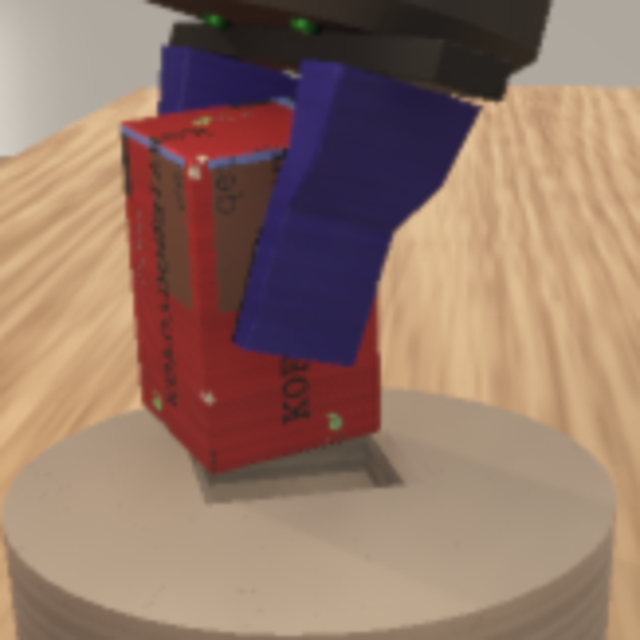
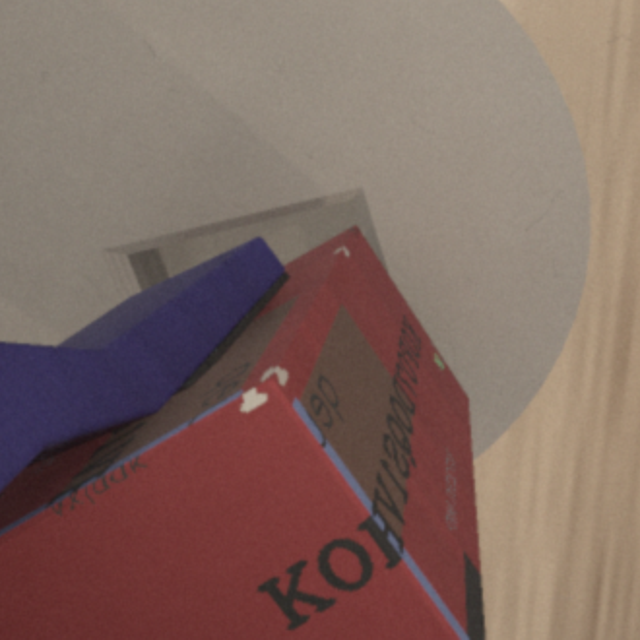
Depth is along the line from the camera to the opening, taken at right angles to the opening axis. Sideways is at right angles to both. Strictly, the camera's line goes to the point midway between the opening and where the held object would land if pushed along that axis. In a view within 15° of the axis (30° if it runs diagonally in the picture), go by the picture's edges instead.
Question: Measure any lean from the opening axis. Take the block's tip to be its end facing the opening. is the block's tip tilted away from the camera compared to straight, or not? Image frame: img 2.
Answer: yes
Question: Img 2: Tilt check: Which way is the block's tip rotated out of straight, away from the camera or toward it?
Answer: The tip is rotated 5° away from the camera.
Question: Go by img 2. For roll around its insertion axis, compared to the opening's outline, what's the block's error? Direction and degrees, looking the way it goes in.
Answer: Counterclockwise 16°
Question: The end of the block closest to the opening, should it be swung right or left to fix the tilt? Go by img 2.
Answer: It should be swung left.
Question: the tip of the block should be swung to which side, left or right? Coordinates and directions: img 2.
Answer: left
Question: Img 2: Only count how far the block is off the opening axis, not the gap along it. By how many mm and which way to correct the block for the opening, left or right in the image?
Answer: 7.6 mm left
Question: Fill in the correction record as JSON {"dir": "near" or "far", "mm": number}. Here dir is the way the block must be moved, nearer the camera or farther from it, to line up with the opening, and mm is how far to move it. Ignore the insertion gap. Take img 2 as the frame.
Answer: {"dir": "near", "mm": 1.1}
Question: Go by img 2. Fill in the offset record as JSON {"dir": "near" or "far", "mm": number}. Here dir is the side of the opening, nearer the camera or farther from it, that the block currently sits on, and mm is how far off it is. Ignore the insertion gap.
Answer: {"dir": "far", "mm": 1.1}
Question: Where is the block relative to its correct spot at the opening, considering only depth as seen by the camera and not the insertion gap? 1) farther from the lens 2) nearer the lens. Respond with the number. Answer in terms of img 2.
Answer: 1
